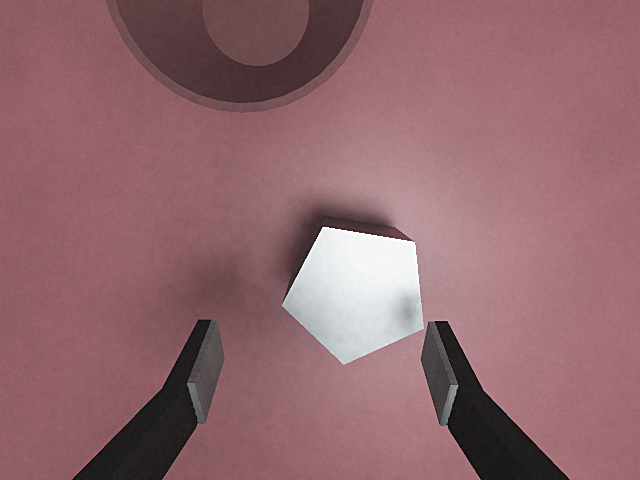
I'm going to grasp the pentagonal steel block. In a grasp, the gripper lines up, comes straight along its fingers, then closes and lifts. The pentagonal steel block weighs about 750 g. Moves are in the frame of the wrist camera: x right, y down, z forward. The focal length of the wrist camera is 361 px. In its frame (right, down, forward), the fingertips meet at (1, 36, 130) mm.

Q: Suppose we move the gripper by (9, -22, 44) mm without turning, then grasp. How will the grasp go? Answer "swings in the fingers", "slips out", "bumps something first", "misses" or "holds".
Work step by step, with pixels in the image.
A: Open fingertips: (265, 269) and (416, 269)
Their height above the table: 13 mm
Way in: clear.
The fingers overlap it by 32 mm from their tips.
Width at the pads: 58 mm
Once gripped, the pads press on it head-on.
Weight: about 750 g
Center of mass: (353, 280)
The pads can hold that.
Answer: holds

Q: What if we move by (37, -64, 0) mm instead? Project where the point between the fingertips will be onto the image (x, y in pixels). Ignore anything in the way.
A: (424, 161)

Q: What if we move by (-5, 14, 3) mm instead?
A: (308, 376)

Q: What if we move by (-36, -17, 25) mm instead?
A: (237, 284)

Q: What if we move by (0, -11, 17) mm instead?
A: (322, 301)

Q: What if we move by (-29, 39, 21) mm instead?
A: (253, 419)

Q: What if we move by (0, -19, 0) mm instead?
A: (322, 287)

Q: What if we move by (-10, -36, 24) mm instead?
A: (299, 241)
